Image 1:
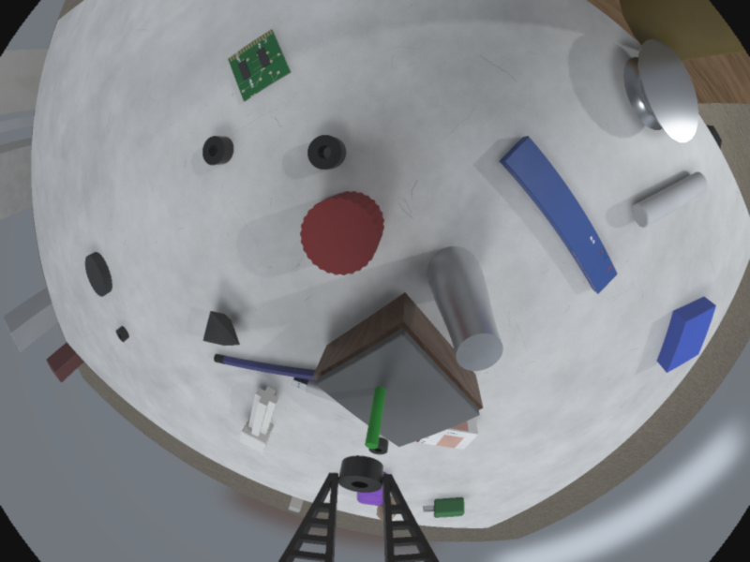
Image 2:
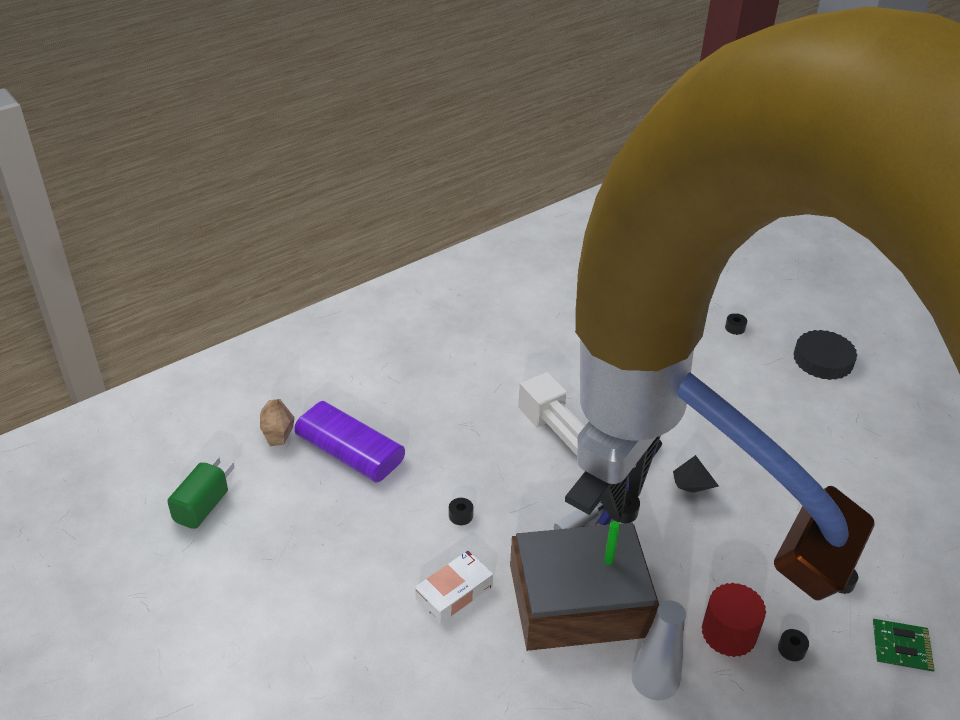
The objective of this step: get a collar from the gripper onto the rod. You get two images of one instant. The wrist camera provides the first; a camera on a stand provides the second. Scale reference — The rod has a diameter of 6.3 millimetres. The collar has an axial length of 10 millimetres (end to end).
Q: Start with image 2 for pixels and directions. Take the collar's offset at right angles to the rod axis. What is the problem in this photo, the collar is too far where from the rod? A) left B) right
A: B
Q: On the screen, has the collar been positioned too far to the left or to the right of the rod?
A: It has been positioned too far to the right.
